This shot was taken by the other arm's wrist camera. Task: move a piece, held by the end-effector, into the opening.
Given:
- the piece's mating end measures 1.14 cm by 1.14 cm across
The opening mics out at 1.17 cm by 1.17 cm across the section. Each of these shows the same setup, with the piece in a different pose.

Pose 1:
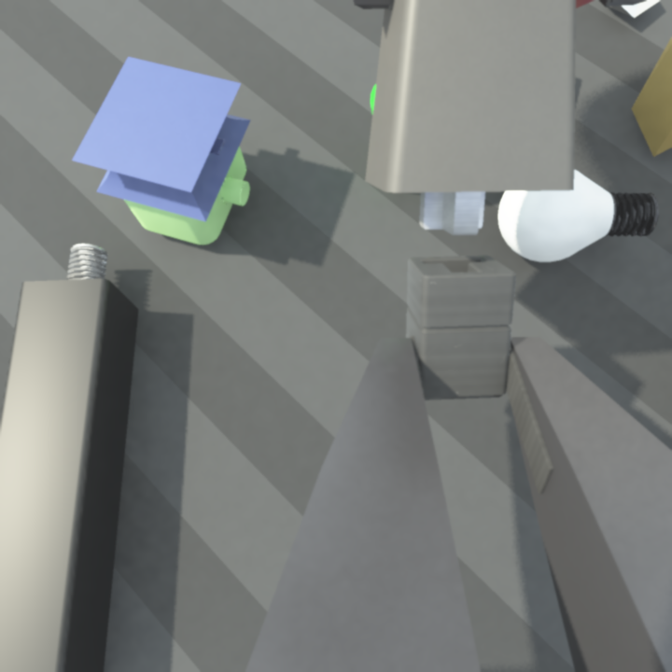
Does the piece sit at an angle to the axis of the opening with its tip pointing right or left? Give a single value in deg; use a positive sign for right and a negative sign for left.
-0.9

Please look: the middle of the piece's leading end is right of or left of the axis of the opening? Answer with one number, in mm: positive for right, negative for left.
-1

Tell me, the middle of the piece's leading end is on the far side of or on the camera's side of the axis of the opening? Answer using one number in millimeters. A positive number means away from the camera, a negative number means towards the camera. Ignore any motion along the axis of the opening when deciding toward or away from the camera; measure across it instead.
2

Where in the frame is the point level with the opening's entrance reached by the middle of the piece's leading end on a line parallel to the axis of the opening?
(454, 261)

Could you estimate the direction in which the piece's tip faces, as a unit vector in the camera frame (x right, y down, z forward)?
[0.00, 0.94, 0.33]

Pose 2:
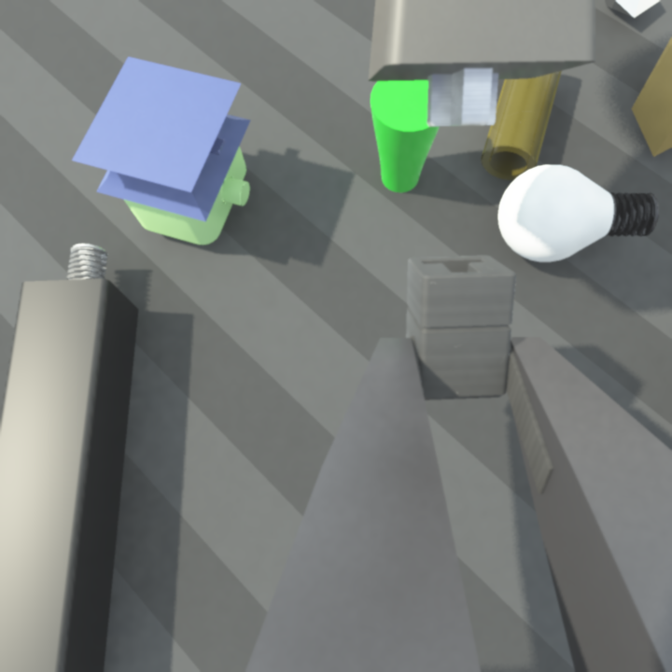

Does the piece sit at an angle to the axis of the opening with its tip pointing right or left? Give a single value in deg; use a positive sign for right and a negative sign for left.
0.0

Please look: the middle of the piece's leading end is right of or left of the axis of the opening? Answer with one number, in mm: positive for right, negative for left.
0

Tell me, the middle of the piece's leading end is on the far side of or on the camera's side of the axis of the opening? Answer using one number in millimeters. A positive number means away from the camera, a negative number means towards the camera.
0

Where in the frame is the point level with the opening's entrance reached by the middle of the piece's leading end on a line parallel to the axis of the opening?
(458, 264)

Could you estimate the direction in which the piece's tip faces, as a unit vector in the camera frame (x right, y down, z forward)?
[0.02, 0.94, 0.33]

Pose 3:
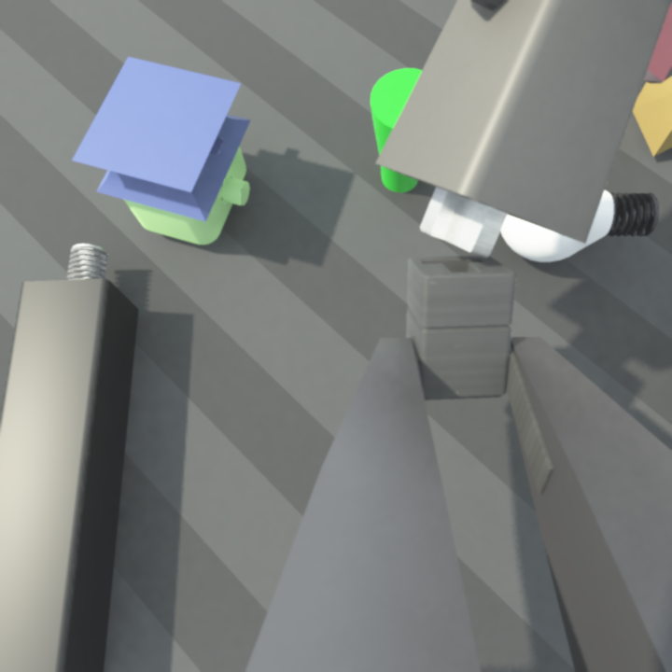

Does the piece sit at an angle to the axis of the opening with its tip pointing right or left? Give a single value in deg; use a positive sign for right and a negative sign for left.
-20.3

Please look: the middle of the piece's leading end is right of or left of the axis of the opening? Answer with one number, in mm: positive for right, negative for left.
0

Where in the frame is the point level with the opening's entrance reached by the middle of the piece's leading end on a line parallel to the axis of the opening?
(458, 264)

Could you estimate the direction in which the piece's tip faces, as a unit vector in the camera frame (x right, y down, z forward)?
[-0.34, 0.90, 0.28]
